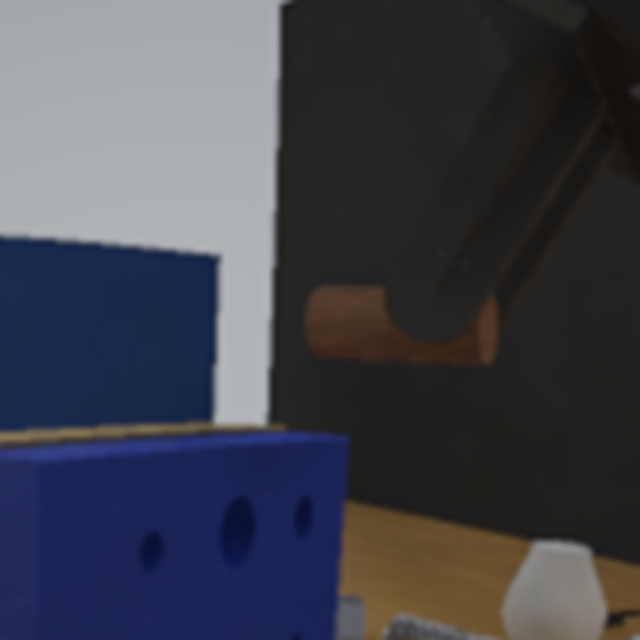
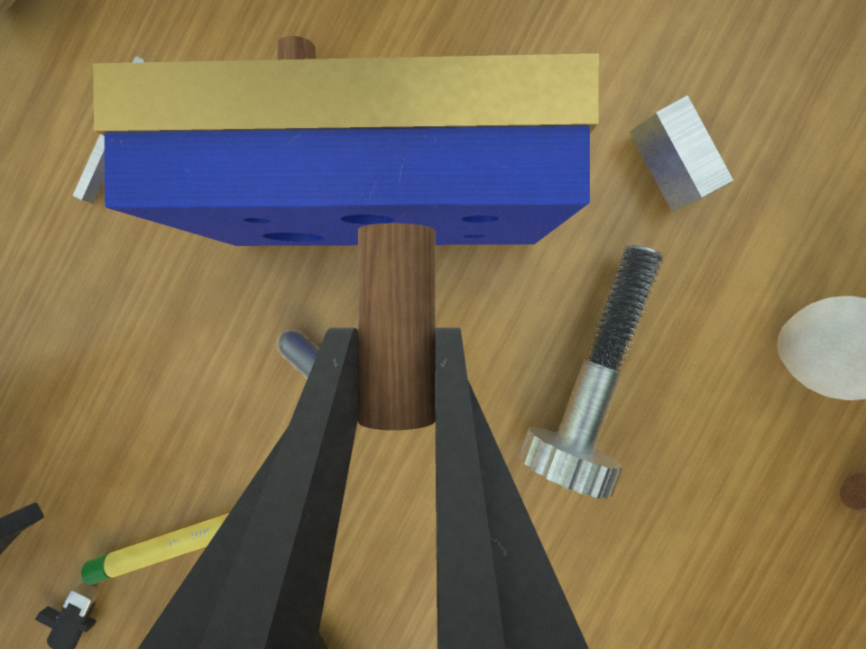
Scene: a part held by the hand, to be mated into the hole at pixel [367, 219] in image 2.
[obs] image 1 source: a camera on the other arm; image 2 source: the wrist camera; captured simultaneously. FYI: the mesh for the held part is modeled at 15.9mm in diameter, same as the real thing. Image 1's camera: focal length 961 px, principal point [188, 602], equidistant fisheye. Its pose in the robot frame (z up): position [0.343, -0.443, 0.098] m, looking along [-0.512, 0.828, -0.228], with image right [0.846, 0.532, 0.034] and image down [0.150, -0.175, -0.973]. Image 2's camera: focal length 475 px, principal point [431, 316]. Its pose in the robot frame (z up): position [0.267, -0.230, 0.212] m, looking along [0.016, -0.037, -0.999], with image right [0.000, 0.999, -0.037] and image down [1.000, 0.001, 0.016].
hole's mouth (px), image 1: [238, 532]
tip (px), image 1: [320, 323]
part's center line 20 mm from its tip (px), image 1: [402, 324]
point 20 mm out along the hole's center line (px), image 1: [318, 542]
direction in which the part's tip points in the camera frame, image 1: [-0.85, -0.14, 0.51]
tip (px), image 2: [396, 230]
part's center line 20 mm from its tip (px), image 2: [396, 327]
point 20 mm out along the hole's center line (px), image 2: [367, 284]
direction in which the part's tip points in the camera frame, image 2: [0.00, -1.00, 0.00]
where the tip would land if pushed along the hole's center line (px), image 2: [396, 175]
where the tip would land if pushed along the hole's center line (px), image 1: [276, 322]

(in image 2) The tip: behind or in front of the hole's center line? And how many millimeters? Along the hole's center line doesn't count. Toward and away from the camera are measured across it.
50 mm in front

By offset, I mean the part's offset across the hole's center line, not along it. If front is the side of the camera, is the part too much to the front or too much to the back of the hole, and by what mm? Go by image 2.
Too much to the front, 50 mm.

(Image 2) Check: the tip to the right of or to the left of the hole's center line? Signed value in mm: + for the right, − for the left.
7

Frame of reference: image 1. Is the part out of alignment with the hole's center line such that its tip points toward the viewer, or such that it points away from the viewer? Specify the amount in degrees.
0.0°
